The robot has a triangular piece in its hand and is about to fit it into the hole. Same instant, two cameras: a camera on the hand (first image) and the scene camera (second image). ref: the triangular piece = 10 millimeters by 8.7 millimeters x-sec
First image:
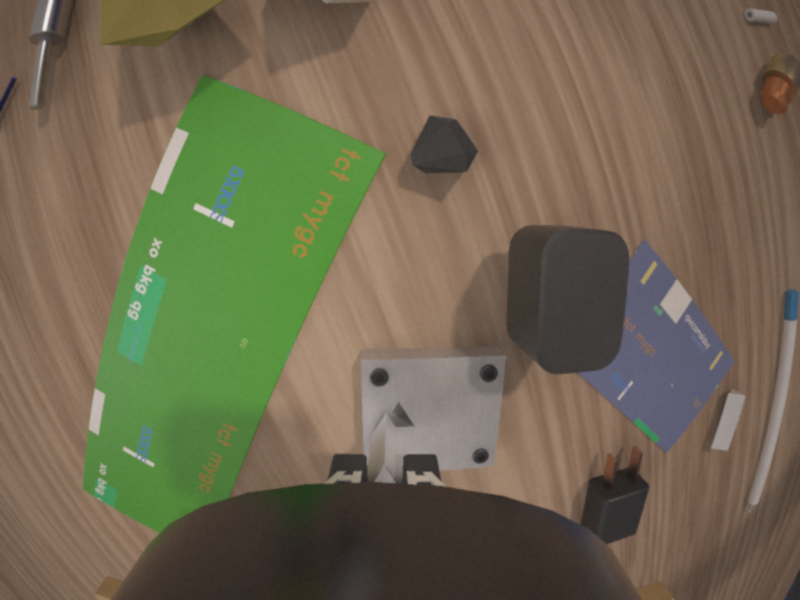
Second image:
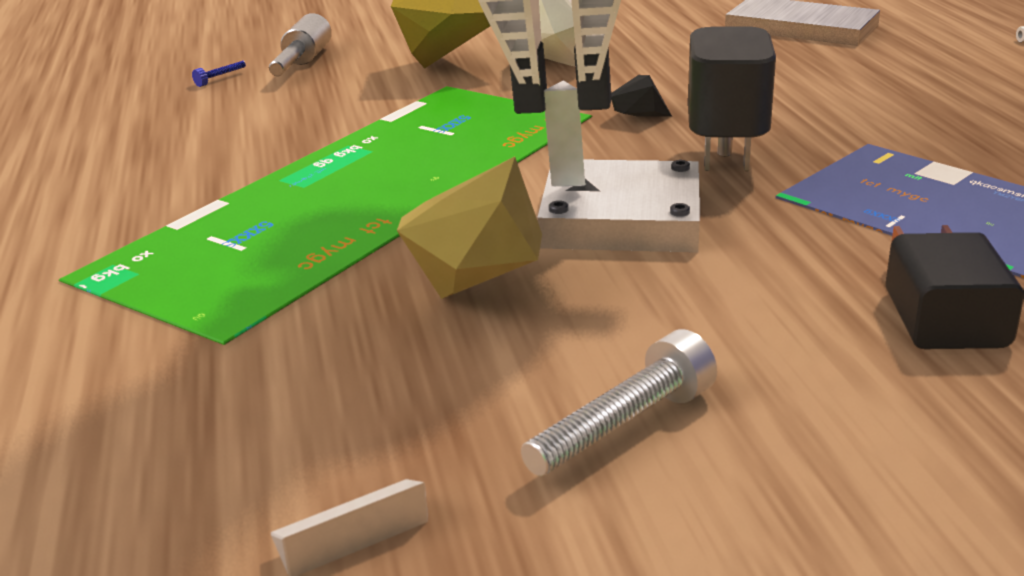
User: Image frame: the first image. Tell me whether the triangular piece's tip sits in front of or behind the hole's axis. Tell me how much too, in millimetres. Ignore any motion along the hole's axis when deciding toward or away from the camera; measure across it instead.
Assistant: 1.8 mm behind
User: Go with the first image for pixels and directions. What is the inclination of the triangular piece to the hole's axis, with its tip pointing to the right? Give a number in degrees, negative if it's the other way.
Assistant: 3
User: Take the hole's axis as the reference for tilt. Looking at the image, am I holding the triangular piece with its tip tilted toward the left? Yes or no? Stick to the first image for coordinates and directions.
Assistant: No
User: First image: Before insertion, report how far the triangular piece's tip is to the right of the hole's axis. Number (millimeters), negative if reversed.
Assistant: -4.3
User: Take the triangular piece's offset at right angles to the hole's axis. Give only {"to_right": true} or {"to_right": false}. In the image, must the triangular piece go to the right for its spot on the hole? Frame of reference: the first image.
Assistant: {"to_right": true}
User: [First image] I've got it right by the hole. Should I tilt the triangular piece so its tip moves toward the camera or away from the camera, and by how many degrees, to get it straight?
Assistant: Tip toward the camera, 2°
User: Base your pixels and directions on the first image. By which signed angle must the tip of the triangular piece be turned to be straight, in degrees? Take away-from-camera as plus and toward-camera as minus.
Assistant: -2°
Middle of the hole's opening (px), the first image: (398, 418)
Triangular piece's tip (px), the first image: (386, 428)
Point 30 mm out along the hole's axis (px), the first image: (407, 473)
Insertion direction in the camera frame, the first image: [-0.06, -0.22, 0.97]
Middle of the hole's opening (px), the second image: (583, 186)
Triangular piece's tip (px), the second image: (569, 182)
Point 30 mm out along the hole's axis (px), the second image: (582, 90)
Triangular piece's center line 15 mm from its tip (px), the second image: (565, 135)
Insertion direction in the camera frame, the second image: [0.04, 0.87, 0.49]
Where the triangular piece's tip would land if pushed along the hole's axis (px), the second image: (569, 189)
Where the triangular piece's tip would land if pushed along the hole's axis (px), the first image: (385, 425)
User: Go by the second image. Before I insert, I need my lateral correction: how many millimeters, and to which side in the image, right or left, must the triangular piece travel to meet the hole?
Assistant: 4.3 mm, right
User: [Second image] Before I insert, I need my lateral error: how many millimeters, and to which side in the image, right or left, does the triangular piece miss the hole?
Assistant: 4.3 mm, left
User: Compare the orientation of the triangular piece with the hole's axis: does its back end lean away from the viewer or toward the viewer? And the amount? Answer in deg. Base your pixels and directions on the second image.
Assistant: 2 degrees away
